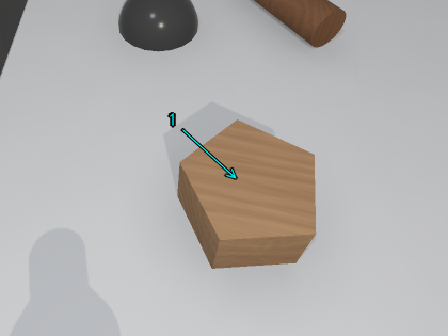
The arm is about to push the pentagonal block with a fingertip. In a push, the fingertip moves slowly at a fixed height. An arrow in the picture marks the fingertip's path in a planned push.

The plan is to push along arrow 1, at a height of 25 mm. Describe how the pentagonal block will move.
It slides along with almost no turn.
